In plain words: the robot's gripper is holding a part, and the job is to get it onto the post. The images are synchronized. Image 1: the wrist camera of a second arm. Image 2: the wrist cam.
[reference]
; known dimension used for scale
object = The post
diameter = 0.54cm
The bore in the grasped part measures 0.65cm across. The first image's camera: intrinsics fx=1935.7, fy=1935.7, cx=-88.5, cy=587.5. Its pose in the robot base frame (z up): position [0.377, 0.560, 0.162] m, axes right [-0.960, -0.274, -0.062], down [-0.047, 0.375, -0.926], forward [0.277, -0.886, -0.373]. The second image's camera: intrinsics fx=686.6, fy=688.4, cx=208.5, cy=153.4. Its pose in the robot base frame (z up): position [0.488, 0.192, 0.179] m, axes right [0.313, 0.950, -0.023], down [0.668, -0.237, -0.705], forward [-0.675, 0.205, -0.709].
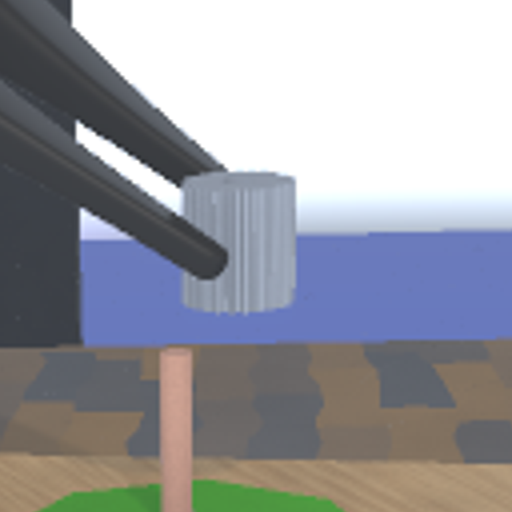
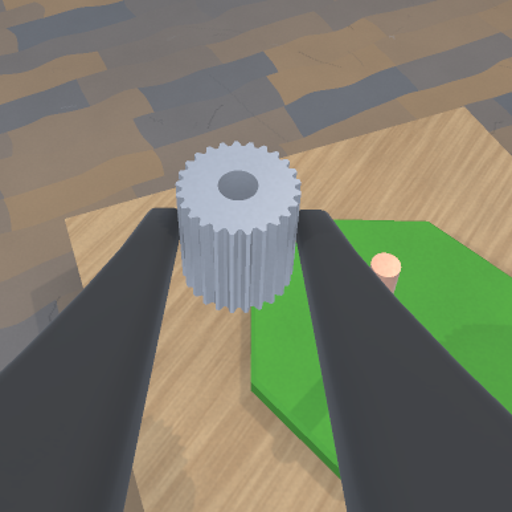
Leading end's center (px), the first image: (238,300)
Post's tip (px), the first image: (175,352)
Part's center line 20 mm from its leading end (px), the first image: (238,188)
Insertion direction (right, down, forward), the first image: [0.06, 0.93, 0.37]
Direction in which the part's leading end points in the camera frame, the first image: [0.06, 0.93, 0.37]
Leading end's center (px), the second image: (237,265)
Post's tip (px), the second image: (386,264)
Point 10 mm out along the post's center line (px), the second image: (395,230)
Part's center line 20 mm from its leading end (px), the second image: (238,191)
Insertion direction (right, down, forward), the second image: [0.02, 0.71, 0.71]
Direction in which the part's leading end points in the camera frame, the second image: [0.02, 0.71, 0.71]
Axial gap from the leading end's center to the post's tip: 2.5 mm
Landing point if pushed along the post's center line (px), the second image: (237,273)
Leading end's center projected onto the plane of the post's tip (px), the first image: (238,313)
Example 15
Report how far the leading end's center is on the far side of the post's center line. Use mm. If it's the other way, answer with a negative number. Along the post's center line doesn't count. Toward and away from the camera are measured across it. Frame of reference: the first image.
25.2
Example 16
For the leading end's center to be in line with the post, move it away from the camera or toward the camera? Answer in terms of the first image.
Toward
